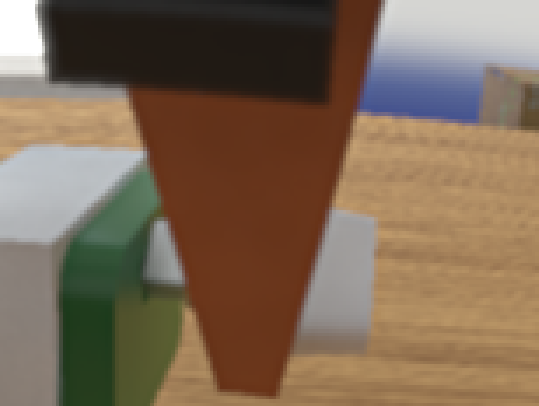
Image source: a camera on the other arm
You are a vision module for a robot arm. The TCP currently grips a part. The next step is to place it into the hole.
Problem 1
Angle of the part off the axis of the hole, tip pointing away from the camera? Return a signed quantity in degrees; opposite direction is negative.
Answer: 0

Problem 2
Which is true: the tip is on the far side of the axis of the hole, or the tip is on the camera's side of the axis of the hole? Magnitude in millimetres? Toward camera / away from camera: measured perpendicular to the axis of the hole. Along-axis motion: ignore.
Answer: Can't tell exactly from this view: somewhere between 11.0 mm to the camera's side and 1.0 mm to the far side. A closer look or another angle would help.

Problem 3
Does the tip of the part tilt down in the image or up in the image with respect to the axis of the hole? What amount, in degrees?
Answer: 0°

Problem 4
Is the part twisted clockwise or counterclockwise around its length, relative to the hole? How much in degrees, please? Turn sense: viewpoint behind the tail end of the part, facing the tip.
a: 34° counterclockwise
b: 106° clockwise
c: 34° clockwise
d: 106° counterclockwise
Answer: a

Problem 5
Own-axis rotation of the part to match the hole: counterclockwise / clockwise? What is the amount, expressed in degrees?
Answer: Clockwise, 34°

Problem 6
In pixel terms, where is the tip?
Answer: (150, 262)

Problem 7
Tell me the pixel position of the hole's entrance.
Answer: (150, 271)

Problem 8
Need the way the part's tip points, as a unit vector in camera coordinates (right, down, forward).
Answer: [-0.98, -0.11, 0.18]

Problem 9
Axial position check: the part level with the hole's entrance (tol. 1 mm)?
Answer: Yes

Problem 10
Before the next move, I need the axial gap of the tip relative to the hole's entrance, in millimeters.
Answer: 0.6 mm

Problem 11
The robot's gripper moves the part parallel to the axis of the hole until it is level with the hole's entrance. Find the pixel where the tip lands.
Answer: (147, 262)
